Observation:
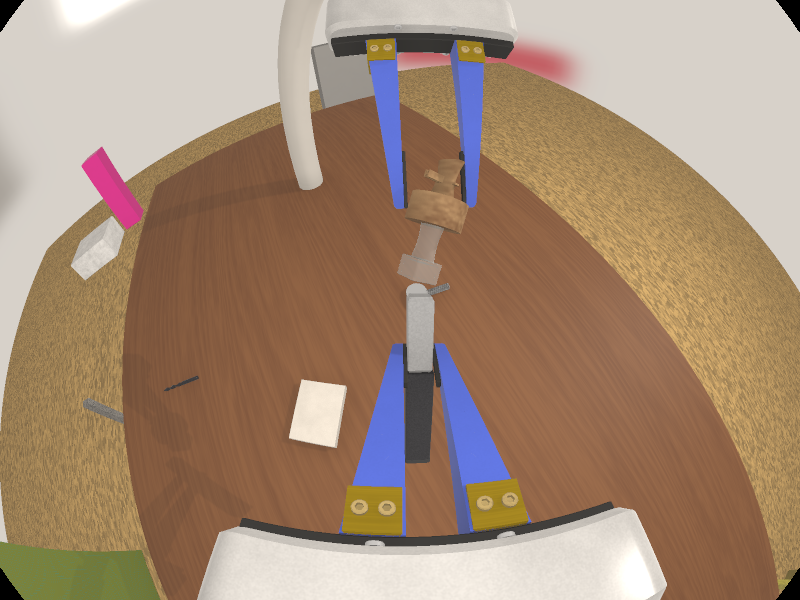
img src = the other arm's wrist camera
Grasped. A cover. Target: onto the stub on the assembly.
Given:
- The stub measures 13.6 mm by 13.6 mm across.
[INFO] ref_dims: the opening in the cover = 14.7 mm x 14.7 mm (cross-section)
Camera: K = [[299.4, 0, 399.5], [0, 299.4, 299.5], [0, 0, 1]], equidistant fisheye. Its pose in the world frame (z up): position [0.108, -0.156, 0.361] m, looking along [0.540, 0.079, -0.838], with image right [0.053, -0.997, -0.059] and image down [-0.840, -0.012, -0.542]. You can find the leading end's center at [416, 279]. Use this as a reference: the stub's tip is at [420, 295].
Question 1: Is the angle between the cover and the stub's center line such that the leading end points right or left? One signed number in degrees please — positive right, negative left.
-16.4

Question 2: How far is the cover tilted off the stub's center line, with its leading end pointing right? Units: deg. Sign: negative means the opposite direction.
-16.4

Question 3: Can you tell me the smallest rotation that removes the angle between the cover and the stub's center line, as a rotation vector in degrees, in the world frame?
[-12, -2, 12]

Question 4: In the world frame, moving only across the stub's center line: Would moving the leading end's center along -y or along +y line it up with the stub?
-y

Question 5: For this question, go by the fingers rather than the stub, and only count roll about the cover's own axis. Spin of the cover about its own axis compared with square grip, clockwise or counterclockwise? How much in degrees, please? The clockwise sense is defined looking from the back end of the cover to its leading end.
counterclockwise, 30.6 degrees

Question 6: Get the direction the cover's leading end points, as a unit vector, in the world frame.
[-0.70, 0.28, -0.66]

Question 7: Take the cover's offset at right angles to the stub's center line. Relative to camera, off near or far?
Far

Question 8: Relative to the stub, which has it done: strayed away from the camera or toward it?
away

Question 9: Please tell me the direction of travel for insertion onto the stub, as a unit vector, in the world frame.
[-0.70, 0.00, -0.71]

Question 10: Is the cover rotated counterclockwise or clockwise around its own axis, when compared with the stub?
counterclockwise
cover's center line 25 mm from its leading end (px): [428, 238]
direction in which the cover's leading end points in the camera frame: [-0.28, 0.94, 0.20]
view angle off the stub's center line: 78.4 degrees
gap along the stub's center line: 5.4 mm
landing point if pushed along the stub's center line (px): [416, 288]
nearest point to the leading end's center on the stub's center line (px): [420, 285]
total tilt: 16.5 degrees
